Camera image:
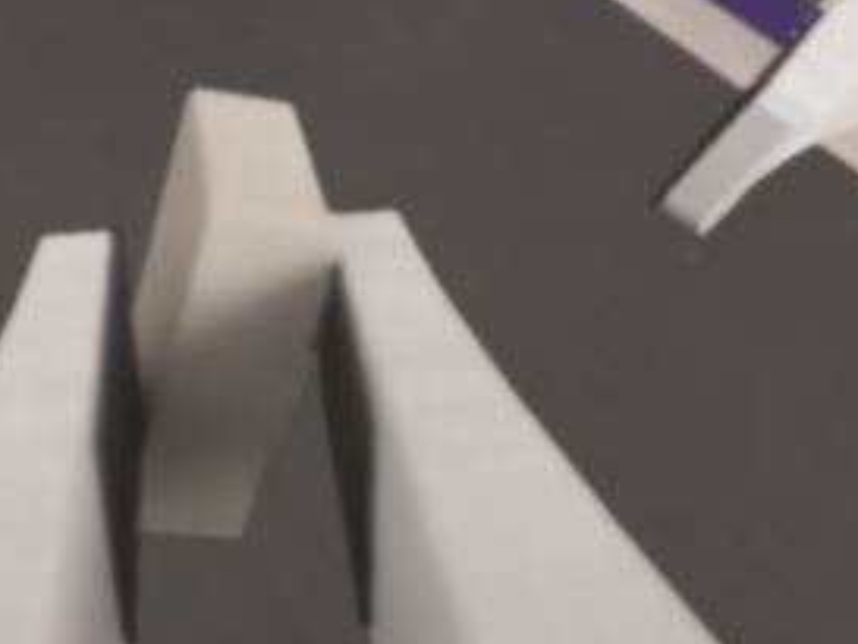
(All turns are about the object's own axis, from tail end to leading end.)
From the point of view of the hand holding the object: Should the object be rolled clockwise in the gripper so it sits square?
no

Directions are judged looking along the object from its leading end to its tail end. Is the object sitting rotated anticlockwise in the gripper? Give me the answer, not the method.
yes

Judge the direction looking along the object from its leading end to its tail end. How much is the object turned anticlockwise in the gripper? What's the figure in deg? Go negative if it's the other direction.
+17
